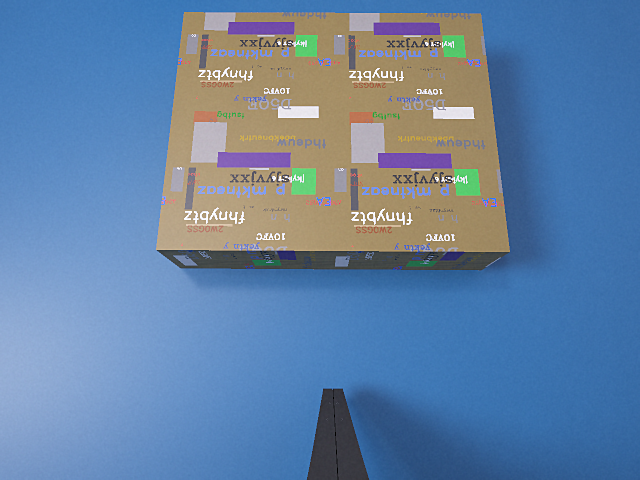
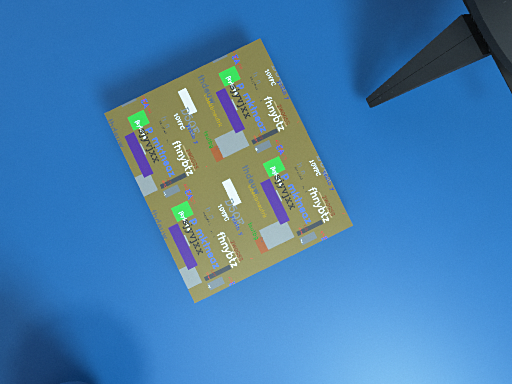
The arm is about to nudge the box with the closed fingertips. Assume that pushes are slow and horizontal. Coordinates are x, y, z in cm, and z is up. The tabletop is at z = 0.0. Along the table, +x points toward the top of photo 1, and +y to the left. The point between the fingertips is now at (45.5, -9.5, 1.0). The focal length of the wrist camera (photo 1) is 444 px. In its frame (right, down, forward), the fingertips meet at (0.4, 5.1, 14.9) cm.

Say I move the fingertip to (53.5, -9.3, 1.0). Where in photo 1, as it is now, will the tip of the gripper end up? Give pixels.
(325, 174)

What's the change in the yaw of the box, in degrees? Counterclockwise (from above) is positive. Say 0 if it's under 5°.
0
